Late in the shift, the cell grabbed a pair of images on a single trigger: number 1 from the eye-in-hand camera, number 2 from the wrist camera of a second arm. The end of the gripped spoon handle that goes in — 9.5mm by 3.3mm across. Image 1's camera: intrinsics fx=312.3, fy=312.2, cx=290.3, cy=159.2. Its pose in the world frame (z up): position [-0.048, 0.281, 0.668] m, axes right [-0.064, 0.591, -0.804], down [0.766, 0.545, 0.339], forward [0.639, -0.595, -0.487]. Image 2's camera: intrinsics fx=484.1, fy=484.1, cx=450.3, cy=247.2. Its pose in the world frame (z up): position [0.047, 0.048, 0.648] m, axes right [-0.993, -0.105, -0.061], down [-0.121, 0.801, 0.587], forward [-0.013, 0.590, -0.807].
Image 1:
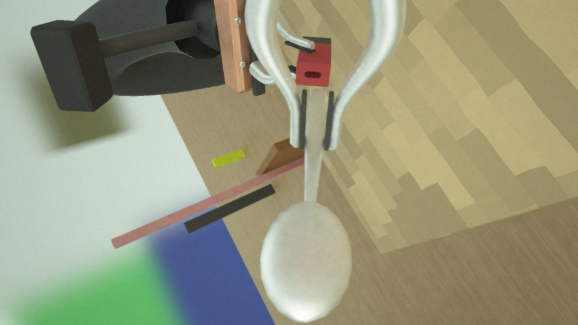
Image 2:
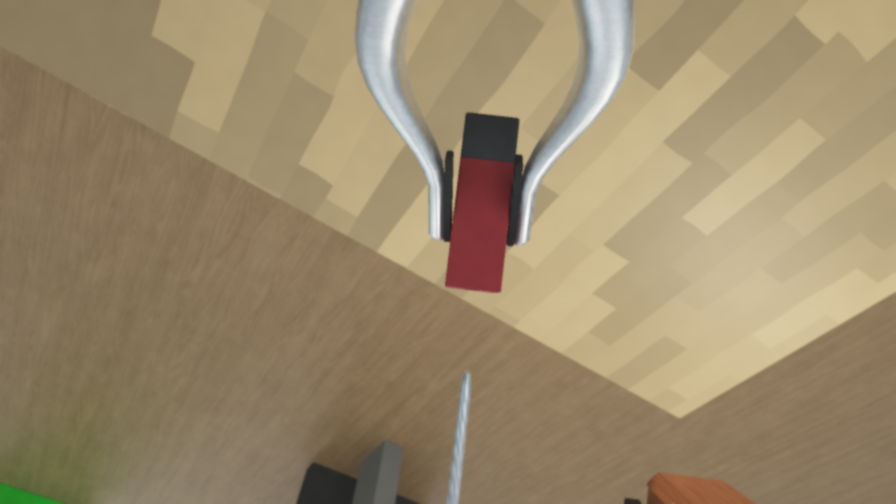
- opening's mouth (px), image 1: [312, 74]
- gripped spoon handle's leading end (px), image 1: [318, 90]
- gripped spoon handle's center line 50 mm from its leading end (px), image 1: [314, 141]
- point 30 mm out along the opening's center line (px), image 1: [310, 97]
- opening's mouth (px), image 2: [471, 289]
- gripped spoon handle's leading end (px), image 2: [467, 371]
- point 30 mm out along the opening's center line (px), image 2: [459, 394]
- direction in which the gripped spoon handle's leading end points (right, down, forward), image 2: [0.12, -0.99, 0.10]
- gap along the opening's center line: 24.1 mm
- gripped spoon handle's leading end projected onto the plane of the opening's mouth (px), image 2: [476, 290]
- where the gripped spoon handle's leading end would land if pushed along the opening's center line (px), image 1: [319, 72]
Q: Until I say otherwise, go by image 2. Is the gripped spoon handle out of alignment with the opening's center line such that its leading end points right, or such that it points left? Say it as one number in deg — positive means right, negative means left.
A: 0
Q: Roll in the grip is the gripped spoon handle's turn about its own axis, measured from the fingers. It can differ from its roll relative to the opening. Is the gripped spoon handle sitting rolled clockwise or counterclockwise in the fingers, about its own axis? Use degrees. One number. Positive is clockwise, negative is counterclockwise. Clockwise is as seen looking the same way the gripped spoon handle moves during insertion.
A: 0
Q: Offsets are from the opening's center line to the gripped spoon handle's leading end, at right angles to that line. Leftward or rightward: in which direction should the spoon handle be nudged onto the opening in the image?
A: Leftward
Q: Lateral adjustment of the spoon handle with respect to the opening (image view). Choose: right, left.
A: Left
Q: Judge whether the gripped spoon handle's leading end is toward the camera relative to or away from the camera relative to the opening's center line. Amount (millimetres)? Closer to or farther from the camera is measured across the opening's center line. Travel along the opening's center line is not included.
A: away, 4.2 mm
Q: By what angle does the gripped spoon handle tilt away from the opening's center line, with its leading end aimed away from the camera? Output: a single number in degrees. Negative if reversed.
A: 0
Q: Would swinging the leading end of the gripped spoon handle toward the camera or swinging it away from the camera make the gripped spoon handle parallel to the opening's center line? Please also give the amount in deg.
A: 0 degrees
